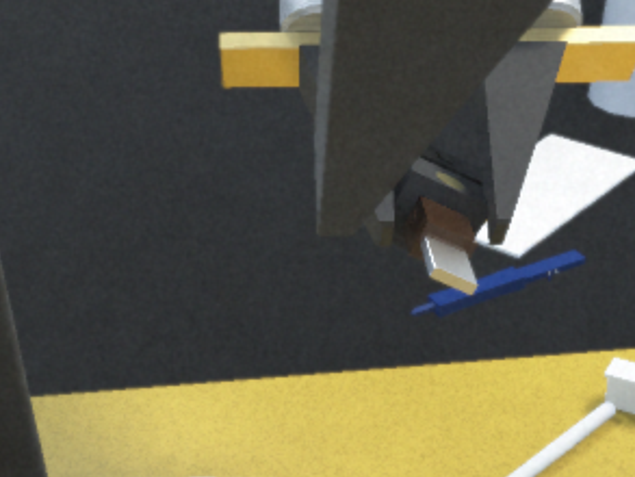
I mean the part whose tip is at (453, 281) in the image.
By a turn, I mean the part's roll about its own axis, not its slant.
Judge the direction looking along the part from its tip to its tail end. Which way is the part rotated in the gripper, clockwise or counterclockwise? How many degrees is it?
clockwise, 26°

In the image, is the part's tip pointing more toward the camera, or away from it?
toward
